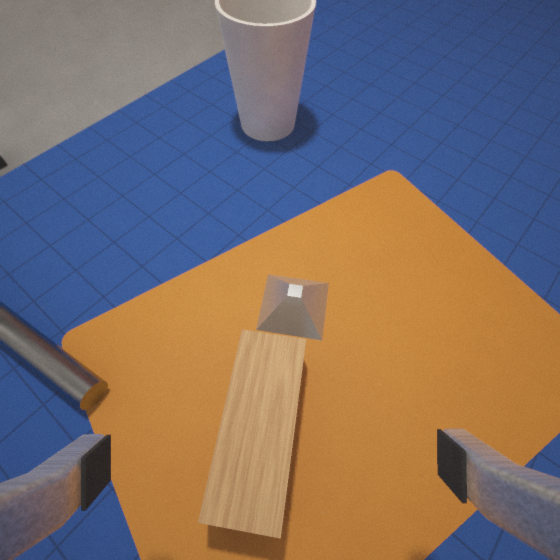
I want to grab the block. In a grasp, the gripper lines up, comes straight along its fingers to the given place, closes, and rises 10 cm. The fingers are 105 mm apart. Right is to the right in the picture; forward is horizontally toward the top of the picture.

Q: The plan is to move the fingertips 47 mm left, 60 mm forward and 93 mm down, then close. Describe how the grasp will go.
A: A finger hits the block on the way in.

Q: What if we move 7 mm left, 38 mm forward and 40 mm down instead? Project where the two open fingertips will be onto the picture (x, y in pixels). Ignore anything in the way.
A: (148, 375) and (372, 372)

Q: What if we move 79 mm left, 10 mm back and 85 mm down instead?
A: (13, 495) and (222, 491)
